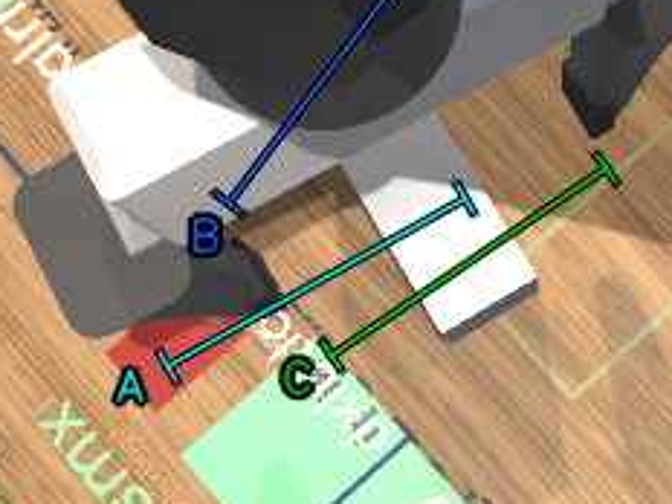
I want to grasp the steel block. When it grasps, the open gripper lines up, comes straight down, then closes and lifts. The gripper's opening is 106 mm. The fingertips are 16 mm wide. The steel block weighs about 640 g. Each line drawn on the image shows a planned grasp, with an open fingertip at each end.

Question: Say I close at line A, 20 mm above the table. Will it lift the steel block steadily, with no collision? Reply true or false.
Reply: false
